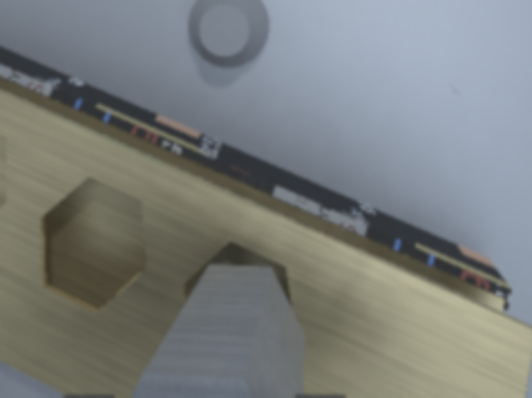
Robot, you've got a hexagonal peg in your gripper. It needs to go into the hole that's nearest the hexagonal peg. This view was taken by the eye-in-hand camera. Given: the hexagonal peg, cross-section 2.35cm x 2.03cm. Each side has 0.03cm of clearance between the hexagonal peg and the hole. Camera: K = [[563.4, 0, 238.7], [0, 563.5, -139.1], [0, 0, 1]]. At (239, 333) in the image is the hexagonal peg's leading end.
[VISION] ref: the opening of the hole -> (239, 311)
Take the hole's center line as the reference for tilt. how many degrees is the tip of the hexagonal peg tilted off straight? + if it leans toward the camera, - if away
-3°

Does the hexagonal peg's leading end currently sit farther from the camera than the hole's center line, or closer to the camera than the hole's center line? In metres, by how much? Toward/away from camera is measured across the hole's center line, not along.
closer, 0.0001 m

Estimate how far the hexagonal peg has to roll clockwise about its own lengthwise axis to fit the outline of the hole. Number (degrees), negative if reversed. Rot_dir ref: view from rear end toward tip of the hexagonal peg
21

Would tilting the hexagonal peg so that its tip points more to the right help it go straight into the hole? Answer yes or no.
no

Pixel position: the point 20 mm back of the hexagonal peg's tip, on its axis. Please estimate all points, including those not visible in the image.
(224, 385)

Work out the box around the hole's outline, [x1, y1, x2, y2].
[183, 243, 295, 384]

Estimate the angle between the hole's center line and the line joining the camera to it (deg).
19°

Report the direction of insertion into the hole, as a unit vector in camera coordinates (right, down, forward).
[0.00, 0.34, 0.94]

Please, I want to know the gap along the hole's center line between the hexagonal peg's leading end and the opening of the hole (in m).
0.0096 m

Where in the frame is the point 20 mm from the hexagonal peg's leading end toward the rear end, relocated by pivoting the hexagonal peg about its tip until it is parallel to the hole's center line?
(239, 394)

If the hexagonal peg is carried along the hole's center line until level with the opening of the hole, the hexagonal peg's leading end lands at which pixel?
(240, 311)

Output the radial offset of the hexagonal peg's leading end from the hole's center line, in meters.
0.0002 m
